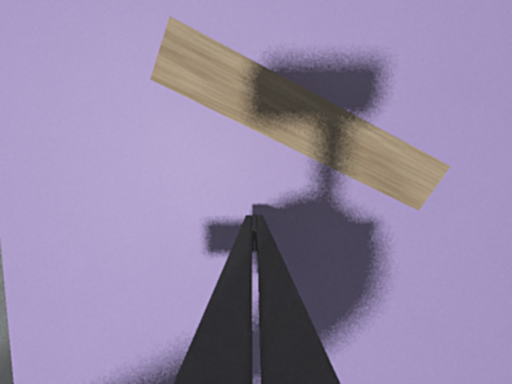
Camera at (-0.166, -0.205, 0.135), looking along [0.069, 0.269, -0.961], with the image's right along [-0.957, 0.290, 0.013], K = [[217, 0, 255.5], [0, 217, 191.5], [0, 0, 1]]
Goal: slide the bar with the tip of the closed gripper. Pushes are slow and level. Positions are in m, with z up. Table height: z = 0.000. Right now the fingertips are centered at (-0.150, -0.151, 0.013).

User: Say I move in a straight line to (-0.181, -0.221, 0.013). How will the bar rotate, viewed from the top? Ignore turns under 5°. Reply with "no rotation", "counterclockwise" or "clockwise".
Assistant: clockwise
